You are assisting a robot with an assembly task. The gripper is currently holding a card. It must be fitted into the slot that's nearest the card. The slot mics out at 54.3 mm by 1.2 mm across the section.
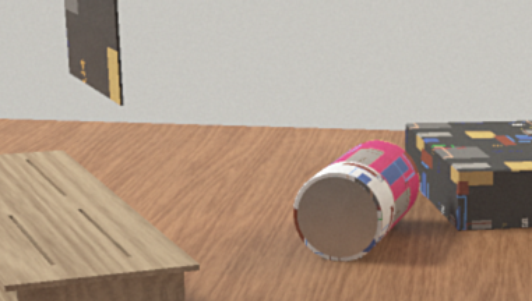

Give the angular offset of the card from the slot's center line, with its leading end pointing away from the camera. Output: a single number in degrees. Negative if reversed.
0

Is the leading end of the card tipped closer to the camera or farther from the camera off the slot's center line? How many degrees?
0°
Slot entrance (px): (103, 231)
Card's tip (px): (94, 88)
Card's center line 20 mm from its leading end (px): (89, 11)
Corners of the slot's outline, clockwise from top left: (78, 210), (82, 209), (131, 255), (126, 256)
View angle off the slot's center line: 75°
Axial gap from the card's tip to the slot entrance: 39 mm
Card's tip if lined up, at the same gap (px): (94, 88)
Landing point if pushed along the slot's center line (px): (103, 231)
